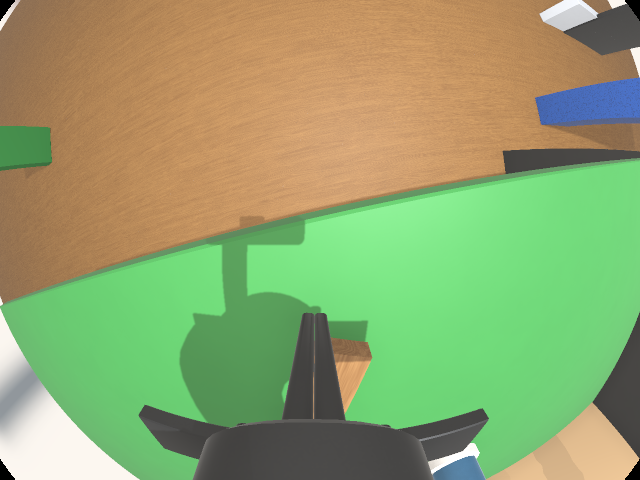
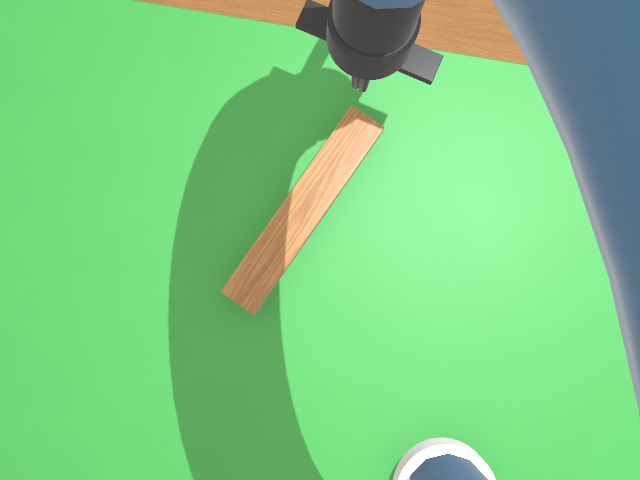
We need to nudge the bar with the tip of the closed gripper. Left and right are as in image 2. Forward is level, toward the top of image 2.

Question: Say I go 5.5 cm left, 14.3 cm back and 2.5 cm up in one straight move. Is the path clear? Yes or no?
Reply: No
